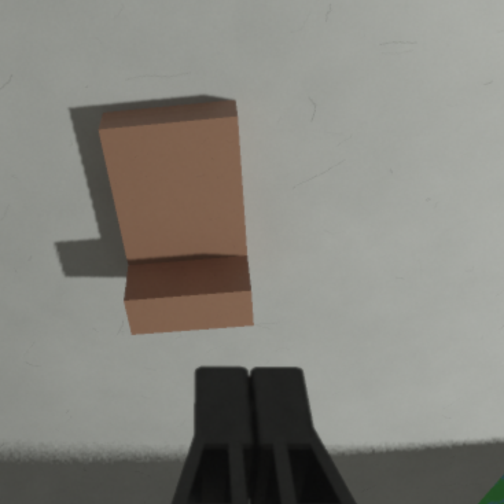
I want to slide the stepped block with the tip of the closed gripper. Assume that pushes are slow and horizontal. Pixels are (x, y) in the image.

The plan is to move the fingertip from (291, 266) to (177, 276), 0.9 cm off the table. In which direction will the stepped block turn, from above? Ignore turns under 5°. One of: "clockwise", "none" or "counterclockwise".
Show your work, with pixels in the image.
In the image, it goes mostly left.
The center of mass is at (183, 230). Projected to the push's height, it's at (183, 225).
The push's line passes below the center of mass.
Pushing left, below the center of mass, turns it clockwise.
Answer: clockwise
